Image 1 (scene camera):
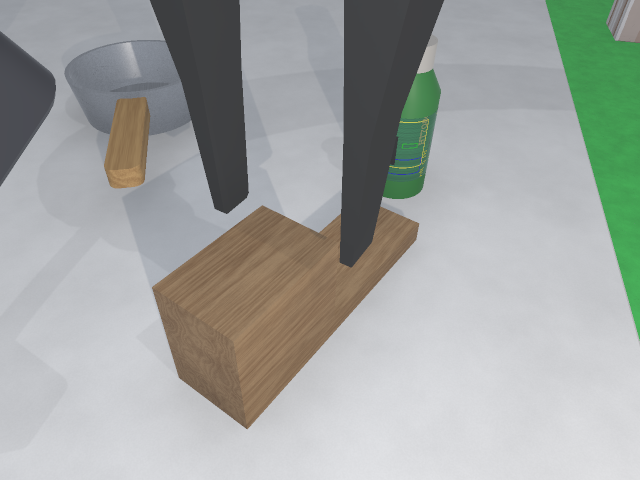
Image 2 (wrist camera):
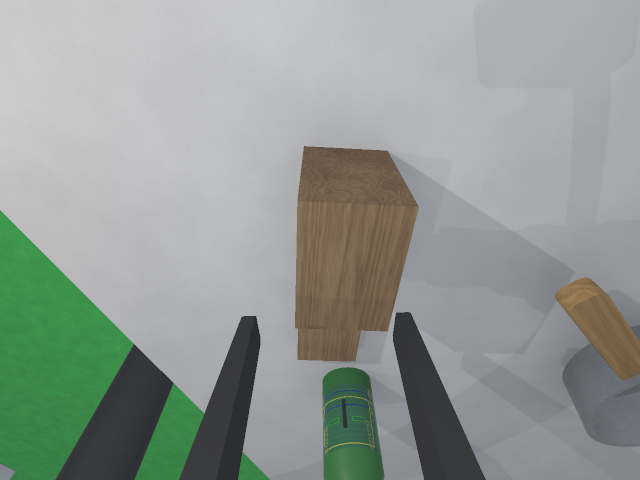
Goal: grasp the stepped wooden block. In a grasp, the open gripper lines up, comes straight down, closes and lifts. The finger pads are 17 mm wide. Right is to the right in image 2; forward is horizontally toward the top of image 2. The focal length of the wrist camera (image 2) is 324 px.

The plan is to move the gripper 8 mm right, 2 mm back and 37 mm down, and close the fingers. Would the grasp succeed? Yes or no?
Yes

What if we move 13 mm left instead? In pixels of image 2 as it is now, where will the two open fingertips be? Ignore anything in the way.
[227, 327] and [363, 324]

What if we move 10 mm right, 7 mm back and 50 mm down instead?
[292, 266] and [393, 264]

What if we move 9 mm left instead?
[237, 327] and [373, 324]
